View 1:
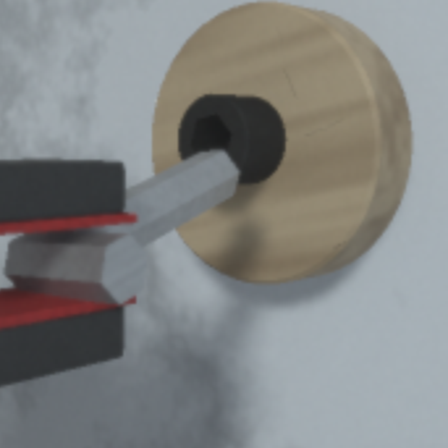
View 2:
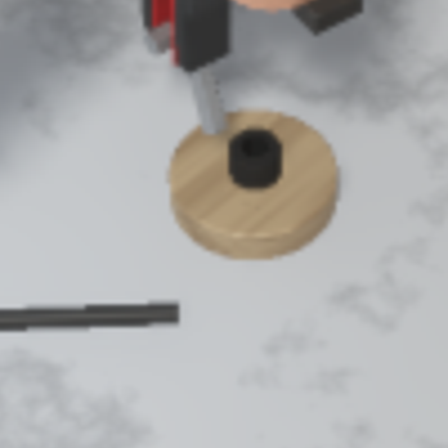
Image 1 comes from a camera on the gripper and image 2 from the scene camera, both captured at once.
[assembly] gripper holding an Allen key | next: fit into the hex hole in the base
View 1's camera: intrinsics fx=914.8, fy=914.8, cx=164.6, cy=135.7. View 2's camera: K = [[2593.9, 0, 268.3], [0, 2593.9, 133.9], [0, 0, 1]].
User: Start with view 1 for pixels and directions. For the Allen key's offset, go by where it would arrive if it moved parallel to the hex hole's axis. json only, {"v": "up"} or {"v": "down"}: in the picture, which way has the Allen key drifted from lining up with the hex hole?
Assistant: {"v": "down"}
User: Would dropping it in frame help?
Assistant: No
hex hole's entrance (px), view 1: [210, 139]
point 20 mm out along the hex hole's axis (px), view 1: [110, 139]
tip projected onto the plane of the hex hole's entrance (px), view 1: [260, 170]
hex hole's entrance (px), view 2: [255, 146]
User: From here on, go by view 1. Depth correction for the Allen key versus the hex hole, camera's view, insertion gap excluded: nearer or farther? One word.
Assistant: farther
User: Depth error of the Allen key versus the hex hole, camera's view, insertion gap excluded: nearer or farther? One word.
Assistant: nearer
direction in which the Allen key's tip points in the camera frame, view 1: [0.62, -0.28, 0.73]
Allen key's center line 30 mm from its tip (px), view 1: [56, 259]
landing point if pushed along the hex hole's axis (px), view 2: [216, 151]
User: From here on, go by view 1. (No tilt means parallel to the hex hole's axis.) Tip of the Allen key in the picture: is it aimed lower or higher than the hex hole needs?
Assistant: higher
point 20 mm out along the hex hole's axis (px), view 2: [254, 92]
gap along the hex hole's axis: 9 mm
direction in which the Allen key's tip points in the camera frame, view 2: [0.20, 0.79, 0.57]
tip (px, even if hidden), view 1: [220, 172]
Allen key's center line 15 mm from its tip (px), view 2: [202, 78]
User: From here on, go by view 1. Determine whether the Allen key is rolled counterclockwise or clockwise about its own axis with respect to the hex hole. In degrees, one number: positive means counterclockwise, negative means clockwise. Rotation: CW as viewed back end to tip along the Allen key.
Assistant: -10
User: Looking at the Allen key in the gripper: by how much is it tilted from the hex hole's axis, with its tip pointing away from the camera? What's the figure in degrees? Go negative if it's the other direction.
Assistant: 2
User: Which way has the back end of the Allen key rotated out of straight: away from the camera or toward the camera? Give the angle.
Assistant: Toward the camera, 2°
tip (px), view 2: [215, 127]
